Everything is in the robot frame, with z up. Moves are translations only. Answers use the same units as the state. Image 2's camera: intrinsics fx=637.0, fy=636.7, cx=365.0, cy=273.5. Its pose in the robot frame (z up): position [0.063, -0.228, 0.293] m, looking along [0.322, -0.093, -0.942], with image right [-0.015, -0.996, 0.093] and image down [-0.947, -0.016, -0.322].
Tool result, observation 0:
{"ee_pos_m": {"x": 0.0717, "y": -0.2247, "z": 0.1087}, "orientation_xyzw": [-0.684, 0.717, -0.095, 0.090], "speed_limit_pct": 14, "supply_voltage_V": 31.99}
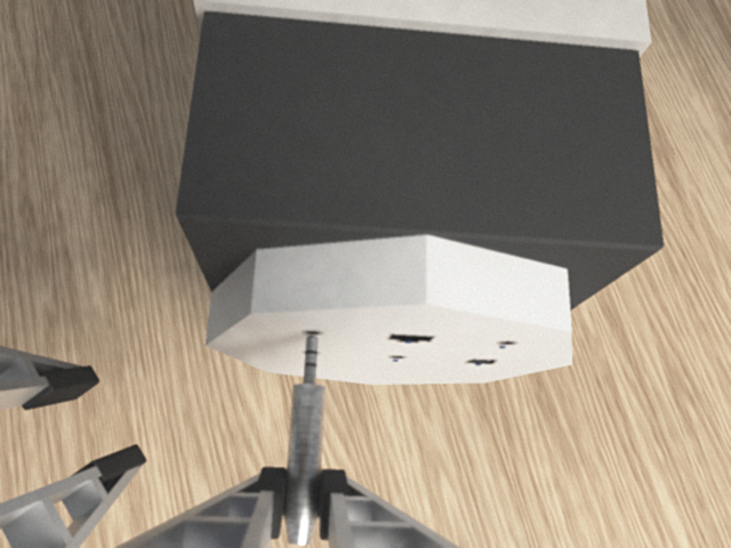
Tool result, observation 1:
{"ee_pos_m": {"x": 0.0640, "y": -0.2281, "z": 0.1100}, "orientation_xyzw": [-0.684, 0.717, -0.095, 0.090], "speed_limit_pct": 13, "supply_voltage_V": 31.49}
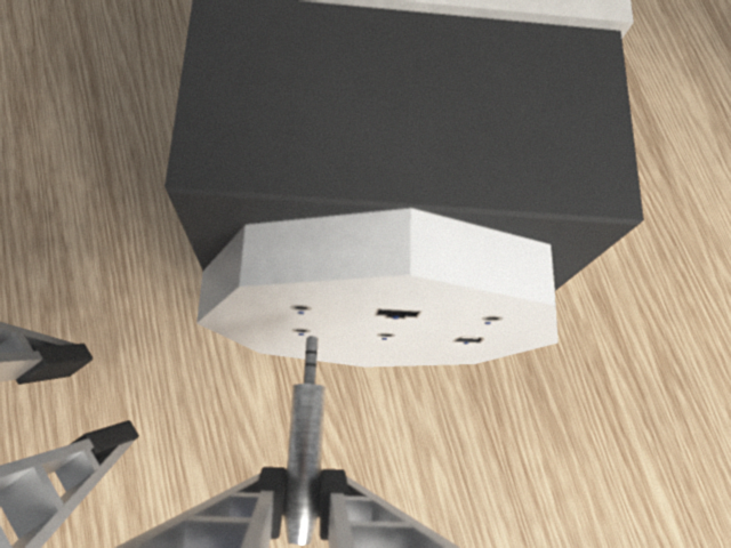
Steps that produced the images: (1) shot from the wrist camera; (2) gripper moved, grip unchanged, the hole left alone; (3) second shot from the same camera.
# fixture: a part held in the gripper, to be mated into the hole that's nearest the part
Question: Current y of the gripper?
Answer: -0.2281
